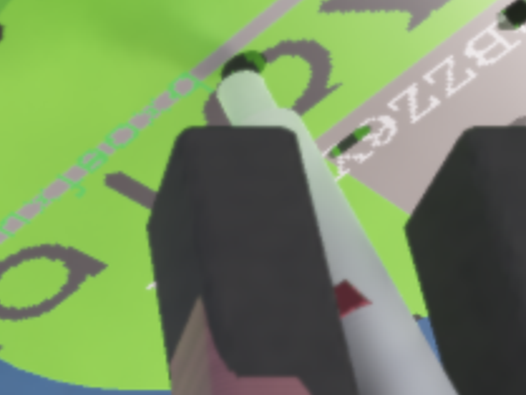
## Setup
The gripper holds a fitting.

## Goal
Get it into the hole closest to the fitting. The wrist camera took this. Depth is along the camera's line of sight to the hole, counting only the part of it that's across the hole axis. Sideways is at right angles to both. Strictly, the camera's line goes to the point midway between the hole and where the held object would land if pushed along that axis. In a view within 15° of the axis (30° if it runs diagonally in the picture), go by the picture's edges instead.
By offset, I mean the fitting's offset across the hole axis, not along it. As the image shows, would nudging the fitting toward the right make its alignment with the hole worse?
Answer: No
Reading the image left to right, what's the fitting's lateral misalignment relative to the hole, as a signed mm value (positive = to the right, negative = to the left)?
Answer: -1 mm
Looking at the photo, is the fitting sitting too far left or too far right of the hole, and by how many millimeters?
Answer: Too far left, 1 mm
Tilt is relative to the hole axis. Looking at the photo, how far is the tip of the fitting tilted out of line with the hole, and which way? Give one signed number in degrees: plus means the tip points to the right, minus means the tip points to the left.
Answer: 3°
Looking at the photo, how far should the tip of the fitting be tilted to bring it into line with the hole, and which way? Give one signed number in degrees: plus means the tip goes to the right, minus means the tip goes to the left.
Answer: -3°
